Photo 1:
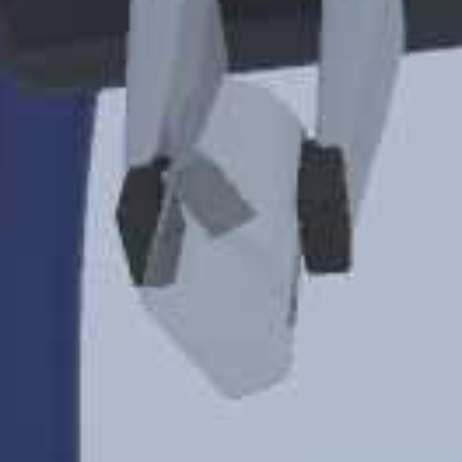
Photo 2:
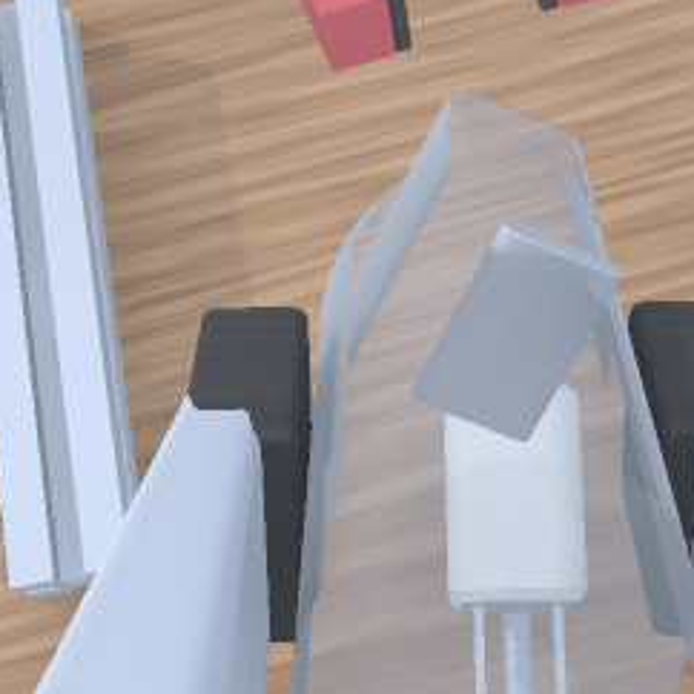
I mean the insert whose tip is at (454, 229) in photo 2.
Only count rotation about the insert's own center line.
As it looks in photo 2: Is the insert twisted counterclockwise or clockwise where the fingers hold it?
Clockwise

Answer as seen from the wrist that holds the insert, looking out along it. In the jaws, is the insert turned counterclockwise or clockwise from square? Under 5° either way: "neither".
Clockwise

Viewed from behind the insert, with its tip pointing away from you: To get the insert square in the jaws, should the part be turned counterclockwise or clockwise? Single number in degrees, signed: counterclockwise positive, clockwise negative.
25.7

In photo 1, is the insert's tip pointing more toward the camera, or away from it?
Toward
